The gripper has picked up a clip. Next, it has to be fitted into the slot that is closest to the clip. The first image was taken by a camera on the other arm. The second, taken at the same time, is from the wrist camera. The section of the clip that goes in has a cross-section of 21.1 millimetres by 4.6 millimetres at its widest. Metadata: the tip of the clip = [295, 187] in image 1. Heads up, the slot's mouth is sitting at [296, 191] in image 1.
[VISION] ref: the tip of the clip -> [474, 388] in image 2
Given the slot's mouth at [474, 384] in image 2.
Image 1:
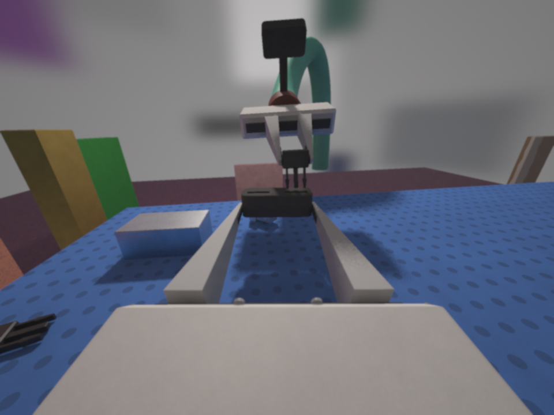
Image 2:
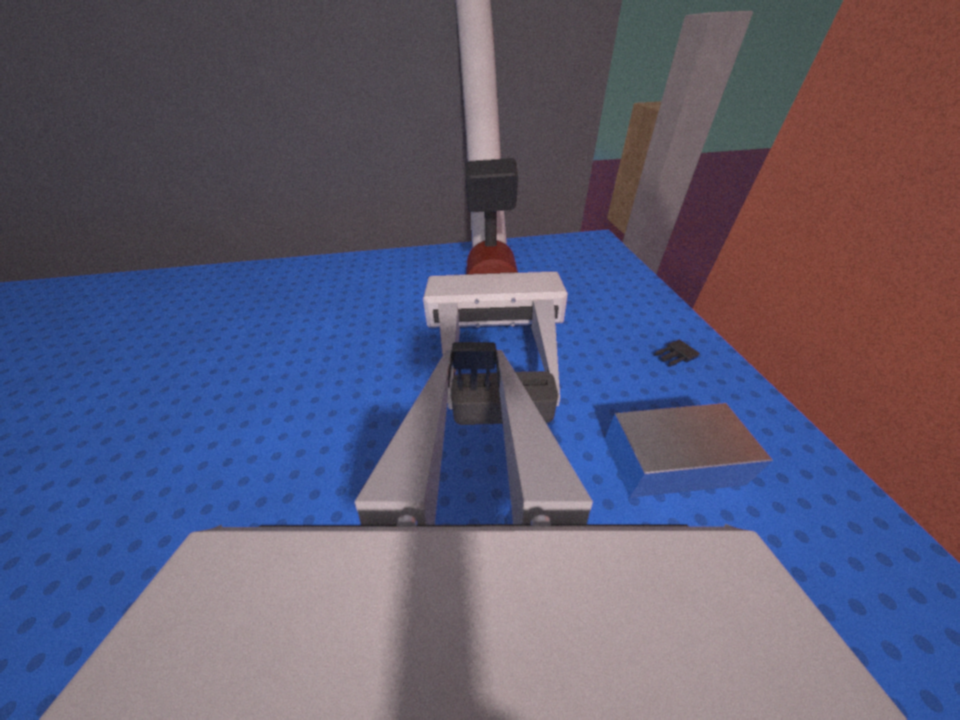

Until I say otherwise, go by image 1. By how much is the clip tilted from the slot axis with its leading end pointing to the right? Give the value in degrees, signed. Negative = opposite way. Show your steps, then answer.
Leading end at [295, 187]
30 mm back along its center line: [295, 156]
If it were straight, that would be at [296, 156]
The difference has a component of 1.3 px to the left
At about 1.07 px/mm, that's 1.3 / 1.07 = 1.2 mm
Its tail end leans asin(1.2 / 30) = 2° that way, so its leading end points to the right
Final answer: 2
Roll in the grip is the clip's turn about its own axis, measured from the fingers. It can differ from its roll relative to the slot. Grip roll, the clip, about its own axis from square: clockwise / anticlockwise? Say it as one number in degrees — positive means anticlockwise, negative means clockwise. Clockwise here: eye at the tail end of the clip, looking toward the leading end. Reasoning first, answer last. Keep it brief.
Across its leading end, its midline runs from [286, 188] to [305, 187]
Square in the fingers, that would run from [286, 188] to [305, 187]
So it's rolled about 0°
Final answer: 0
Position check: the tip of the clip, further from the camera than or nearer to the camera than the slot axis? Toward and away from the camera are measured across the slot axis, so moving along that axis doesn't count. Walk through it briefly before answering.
Image 1: leading end at [295, 187], slot at [296, 191]
Image 2: leading end at [474, 388], slot at [474, 384]
Let g be the gap along the axis, d the offset away from image 1's camera, and s the offset to the right in image 1
s ≈ -0.5 mm
In image 1 it looks 4.2 mm out along the axis: 0.95 g + 0.3 d = 4.2
In image 2 it looks -2.7 mm out along the axis: 0.68 g - 0.72 d + 0.11 s = -2.7
Solving: g = 2.5 mm, d = 6.0 mm
Final answer: Further
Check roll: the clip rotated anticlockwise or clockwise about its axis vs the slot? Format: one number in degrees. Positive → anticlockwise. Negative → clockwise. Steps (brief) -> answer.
Across its leading end, its midline runs from [286, 188] to [305, 187]
Matched to the slot, that would run from [286, 188] to [305, 187]
So it's rolled about 0°
Final answer: 0
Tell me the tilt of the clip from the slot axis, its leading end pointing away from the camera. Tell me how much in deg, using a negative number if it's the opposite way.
0
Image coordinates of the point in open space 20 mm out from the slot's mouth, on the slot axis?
[296, 171]
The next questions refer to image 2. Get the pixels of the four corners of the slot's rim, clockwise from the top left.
[457, 381], [491, 380], [491, 386], [457, 387]
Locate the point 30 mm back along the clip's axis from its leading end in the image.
[474, 353]
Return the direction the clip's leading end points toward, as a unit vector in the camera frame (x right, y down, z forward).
[0.00, 0.73, 0.69]
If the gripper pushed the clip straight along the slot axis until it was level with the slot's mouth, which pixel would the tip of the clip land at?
[474, 391]
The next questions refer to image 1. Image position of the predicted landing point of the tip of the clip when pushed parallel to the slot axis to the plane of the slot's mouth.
[295, 190]
